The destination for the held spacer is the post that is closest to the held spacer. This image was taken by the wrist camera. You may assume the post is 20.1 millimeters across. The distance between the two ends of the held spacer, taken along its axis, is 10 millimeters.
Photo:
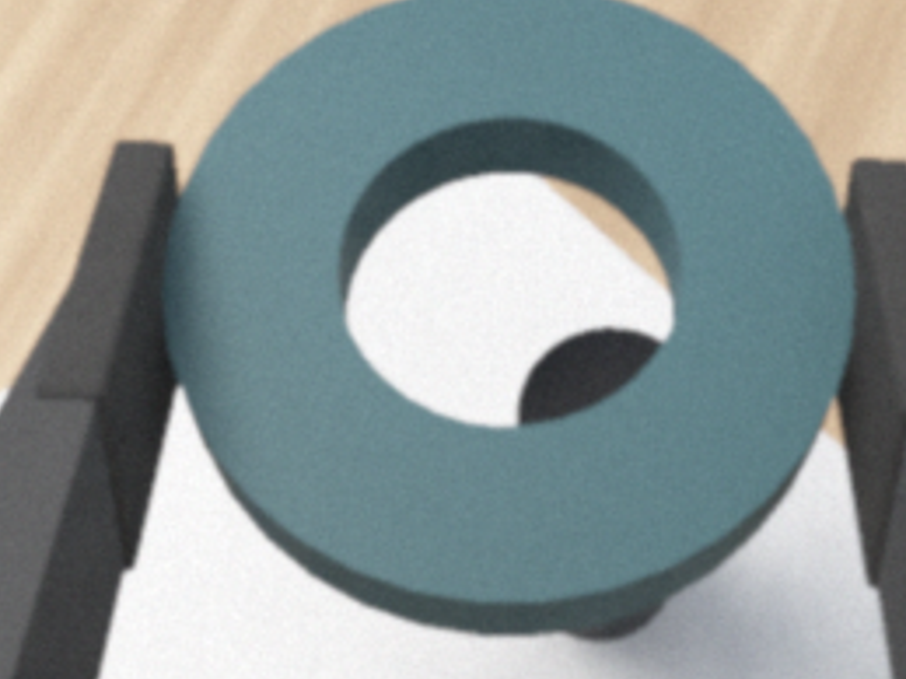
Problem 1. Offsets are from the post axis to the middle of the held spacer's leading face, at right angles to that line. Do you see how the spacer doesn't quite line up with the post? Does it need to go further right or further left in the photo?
It needs to go further right.
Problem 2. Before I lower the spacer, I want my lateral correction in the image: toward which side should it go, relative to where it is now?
The right.
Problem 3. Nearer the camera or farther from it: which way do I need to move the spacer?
Farther from it.
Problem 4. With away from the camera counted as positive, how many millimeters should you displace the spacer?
3.0 mm
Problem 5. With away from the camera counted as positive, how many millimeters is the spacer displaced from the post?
-3.0 mm
